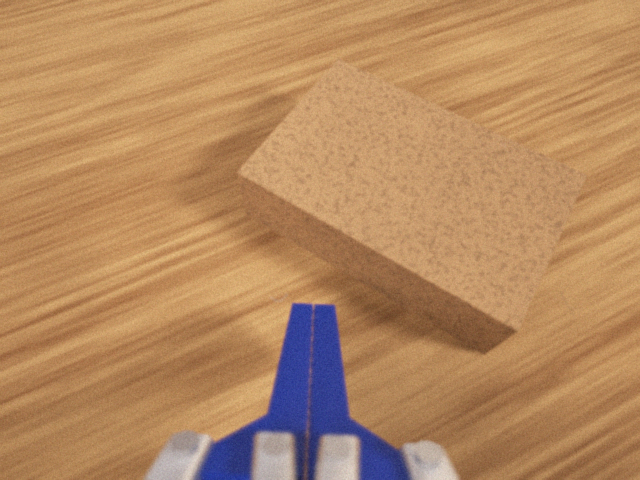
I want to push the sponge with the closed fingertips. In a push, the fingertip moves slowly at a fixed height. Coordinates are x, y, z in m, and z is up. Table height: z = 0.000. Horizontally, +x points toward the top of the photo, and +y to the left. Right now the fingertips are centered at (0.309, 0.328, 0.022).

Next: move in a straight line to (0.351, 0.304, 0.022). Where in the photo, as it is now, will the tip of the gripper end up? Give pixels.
(388, 207)

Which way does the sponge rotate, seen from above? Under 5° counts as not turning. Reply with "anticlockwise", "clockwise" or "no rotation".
no rotation

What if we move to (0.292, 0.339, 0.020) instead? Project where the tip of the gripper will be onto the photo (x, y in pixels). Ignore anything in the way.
(269, 397)

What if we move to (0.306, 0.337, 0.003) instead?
(282, 358)
